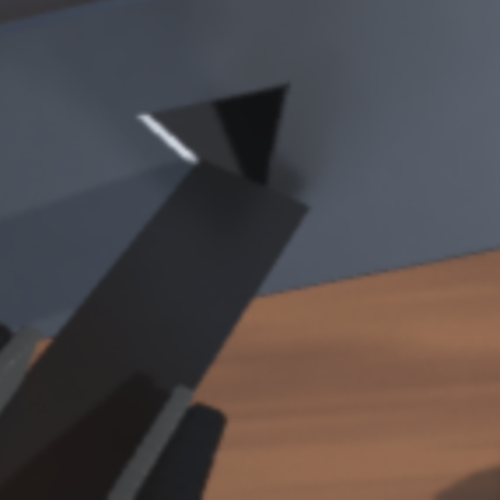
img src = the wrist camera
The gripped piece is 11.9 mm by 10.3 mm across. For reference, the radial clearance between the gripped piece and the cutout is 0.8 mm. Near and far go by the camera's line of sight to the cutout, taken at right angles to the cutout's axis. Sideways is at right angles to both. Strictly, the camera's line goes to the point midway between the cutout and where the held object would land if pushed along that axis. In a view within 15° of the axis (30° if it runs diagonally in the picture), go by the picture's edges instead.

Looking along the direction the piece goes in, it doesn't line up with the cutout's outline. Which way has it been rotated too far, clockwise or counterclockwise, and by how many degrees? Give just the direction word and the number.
clockwise 37

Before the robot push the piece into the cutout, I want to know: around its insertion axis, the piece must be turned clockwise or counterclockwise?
Counterclockwise

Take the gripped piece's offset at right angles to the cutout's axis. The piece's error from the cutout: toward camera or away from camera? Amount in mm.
Away from camera, 4.5 mm.

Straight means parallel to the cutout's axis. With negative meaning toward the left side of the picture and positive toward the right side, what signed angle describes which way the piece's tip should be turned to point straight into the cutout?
-3°

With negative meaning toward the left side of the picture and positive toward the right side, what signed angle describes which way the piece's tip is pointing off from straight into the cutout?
+3°

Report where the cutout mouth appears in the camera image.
x=229, y=141

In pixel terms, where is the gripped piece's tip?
x=246, y=209

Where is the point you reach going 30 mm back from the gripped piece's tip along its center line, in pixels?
x=92, y=427

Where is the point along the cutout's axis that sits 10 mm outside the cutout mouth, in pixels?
x=189, y=201

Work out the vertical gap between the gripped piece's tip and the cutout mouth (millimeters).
1.4 mm

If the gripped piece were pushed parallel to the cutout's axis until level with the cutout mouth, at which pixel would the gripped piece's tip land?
x=251, y=201

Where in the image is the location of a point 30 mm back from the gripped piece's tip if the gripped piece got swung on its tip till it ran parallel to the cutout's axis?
x=110, y=439

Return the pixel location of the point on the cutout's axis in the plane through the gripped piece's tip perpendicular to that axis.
x=224, y=148

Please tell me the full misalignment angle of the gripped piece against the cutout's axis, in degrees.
3°
